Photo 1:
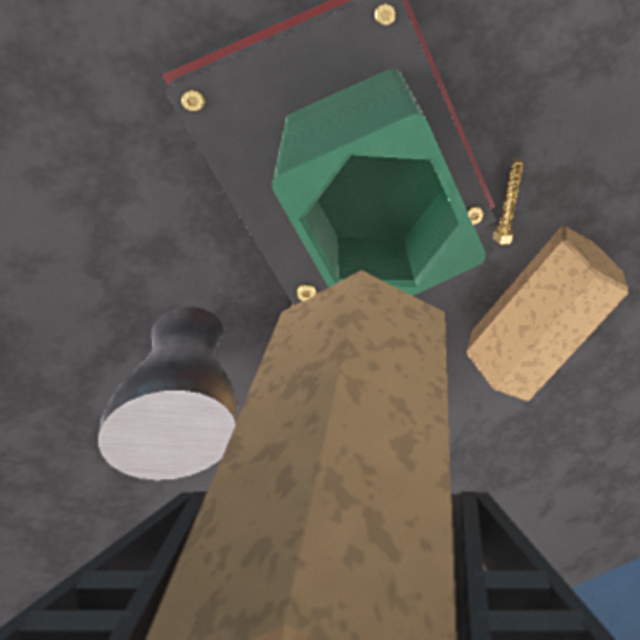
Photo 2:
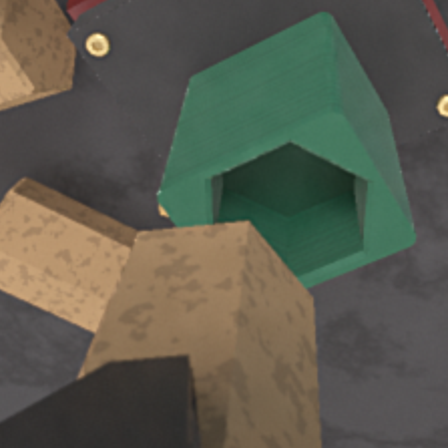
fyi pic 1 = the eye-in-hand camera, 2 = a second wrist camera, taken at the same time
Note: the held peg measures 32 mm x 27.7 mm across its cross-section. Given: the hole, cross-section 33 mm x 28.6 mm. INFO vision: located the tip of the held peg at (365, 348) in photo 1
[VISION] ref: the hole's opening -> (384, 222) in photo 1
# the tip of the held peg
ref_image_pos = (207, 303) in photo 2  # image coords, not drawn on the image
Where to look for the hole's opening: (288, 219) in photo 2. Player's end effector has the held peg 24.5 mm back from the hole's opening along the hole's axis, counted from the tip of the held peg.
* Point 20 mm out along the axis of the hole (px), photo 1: (394, 273)
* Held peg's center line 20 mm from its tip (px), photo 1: (350, 437)
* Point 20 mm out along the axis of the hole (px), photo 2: (287, 302)
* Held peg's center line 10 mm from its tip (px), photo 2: (199, 349)
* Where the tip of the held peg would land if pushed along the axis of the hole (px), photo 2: (222, 199)
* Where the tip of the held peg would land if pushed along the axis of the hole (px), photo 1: (358, 273)
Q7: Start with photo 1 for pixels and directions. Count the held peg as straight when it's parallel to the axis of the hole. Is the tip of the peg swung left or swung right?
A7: It's swung right.
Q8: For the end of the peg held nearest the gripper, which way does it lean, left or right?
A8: left
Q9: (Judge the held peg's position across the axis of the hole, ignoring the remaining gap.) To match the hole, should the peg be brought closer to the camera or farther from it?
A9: Closer
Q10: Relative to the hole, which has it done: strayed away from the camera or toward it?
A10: away
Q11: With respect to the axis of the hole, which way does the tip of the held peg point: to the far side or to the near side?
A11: Far side
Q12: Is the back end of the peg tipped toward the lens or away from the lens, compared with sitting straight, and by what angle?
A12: Toward the lens, 2°
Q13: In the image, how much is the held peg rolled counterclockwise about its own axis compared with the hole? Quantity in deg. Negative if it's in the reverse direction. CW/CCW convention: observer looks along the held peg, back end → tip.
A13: -23
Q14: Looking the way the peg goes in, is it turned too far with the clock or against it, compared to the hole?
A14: With it
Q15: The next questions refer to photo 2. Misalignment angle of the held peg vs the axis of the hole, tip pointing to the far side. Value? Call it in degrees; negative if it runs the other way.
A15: 10
